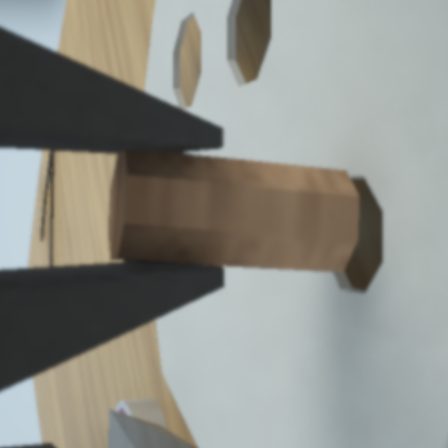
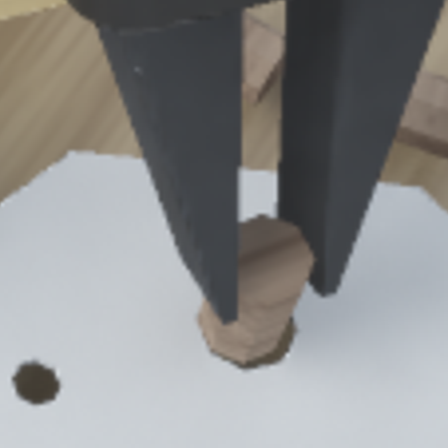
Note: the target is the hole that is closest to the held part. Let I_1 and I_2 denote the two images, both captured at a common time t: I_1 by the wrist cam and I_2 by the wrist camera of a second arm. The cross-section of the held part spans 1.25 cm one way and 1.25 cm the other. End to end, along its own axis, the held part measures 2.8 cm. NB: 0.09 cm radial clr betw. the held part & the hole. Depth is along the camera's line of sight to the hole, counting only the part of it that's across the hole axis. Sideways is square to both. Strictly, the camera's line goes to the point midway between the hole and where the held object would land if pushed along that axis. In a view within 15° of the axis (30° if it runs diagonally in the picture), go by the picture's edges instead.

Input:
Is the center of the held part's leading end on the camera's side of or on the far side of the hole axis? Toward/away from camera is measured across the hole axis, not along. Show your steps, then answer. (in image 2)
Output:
Image 2: tip at (240, 320), hole at (247, 323)
Image 1: tip at (336, 222), hole at (351, 234)
Let g be the gap along the axis, d the offset away from image 2's camera, and s the offset to the right in image 2
s ≈ -1.2 mm
In image 2 it looks 0.0 mm out along the axis: 0.44 g + 0.9 d = 0.0
In image 1 it looks 2.0 mm out along the axis: 0.87 g - 0.34 d + 0.37 s = 2.0
Solving: g = 2.4 mm, d = -1.2 mm
Answer: Camera's side
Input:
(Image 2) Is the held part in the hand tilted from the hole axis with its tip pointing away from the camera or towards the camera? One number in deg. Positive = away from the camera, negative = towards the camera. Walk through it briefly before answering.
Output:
If it were straight, the held part would be seen about 26° from end-on
It's seen about 20° from end-on
Its rear end leans 26 - 20 = 6° towards the camera, so its tip points away from the camera
Answer: 6
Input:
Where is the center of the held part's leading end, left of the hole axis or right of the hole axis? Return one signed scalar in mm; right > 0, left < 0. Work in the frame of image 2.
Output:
-1.2
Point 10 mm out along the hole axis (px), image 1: (280, 236)
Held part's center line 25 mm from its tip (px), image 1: (139, 206)
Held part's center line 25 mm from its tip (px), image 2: (263, 264)
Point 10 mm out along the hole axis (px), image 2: (259, 297)
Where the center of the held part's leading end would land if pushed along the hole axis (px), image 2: (237, 326)
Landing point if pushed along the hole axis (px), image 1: (351, 221)
